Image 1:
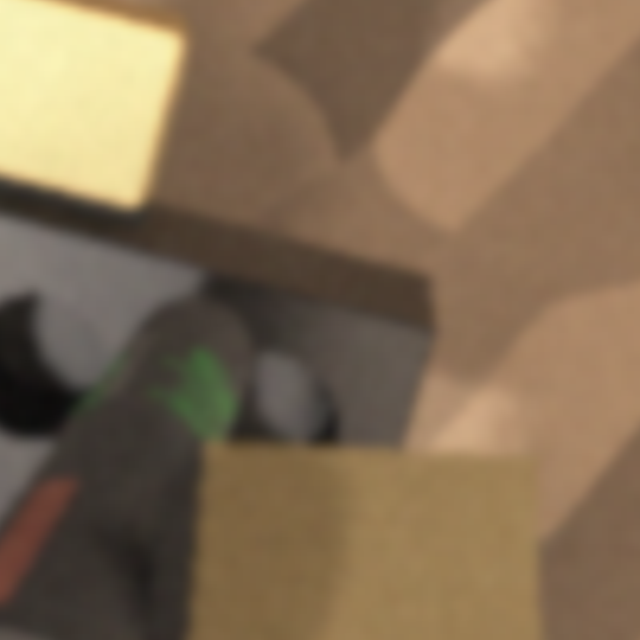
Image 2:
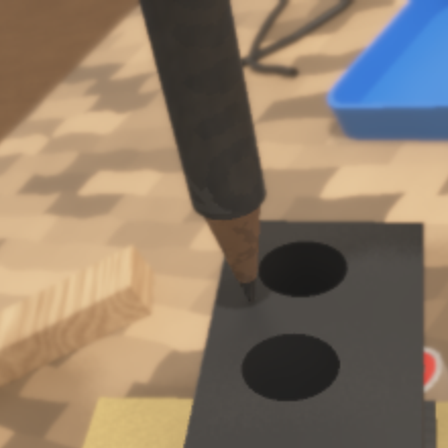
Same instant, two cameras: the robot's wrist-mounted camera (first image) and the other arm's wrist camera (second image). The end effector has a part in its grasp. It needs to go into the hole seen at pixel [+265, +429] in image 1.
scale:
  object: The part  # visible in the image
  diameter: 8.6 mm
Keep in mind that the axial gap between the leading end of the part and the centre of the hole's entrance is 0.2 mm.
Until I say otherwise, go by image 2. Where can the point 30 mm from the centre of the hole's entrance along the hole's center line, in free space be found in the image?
(283, 38)
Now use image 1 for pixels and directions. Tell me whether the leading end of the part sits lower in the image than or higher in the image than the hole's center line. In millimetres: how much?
7.3 mm higher
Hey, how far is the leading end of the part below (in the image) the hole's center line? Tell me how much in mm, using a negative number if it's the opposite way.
-7.3
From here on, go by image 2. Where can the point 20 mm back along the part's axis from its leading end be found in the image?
(220, 157)
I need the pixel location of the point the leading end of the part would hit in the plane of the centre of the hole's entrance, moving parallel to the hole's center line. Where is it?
(251, 300)
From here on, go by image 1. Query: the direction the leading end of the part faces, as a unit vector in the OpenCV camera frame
[0.06, -0.26, 0.96]
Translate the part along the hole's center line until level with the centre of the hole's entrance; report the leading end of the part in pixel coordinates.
(202, 333)
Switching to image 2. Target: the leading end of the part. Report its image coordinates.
(251, 299)
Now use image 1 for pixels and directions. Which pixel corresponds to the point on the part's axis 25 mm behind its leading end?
(182, 372)
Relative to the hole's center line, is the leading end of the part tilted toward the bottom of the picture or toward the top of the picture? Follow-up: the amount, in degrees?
4° down
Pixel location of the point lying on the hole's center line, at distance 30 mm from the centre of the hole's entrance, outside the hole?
(251, 518)
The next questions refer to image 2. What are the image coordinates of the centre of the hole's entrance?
(303, 268)
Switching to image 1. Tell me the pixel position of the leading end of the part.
(202, 334)
